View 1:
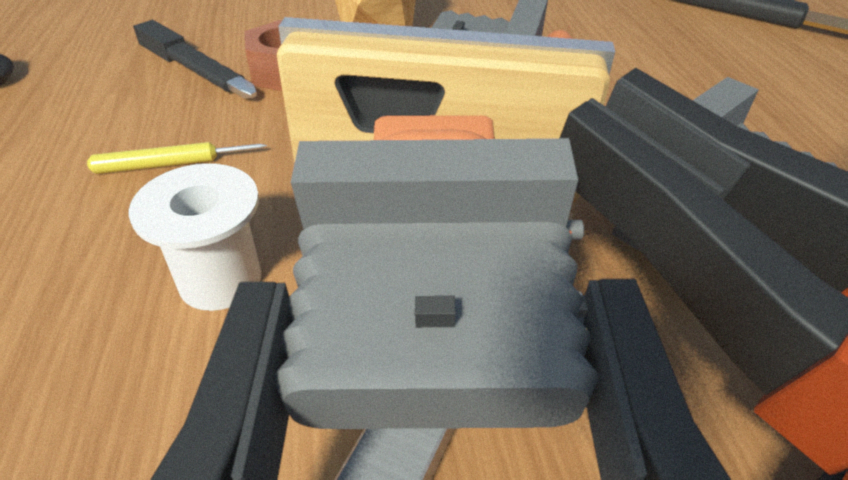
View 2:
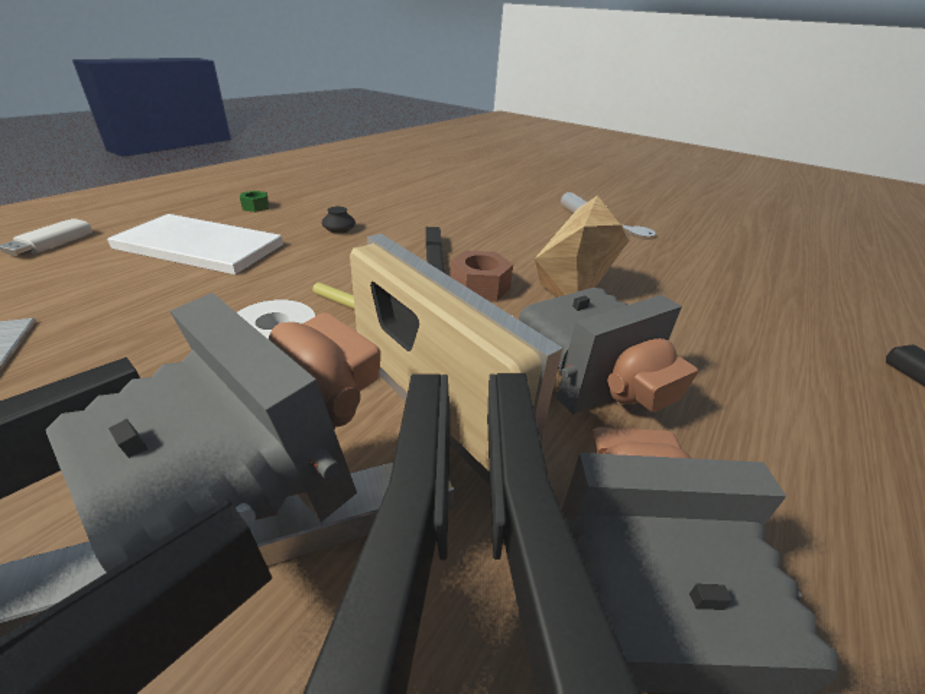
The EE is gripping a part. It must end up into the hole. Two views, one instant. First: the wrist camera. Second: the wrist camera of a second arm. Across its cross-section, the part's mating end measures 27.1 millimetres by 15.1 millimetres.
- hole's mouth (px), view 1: [389, 107]
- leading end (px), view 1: [434, 139]
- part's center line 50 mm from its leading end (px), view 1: [435, 321]
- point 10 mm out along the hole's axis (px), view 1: [383, 127]
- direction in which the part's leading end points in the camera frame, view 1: [0.00, -0.78, 0.62]
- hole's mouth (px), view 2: [393, 319]
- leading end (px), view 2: [356, 348]
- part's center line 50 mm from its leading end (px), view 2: [176, 456]
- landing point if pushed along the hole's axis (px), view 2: [418, 324]
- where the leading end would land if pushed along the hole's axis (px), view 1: [442, 93]
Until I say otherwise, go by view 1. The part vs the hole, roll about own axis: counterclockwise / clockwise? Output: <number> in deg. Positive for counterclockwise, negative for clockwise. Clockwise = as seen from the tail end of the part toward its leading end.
+2
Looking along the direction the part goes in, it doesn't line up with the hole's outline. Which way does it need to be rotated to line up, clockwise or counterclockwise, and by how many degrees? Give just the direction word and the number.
clockwise 2
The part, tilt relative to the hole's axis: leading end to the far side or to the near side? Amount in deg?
near side, 6°
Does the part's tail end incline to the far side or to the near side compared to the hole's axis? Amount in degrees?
far side, 6°
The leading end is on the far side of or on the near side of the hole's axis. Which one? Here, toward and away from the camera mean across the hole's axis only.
near side
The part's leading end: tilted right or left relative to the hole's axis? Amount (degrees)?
left, 8°
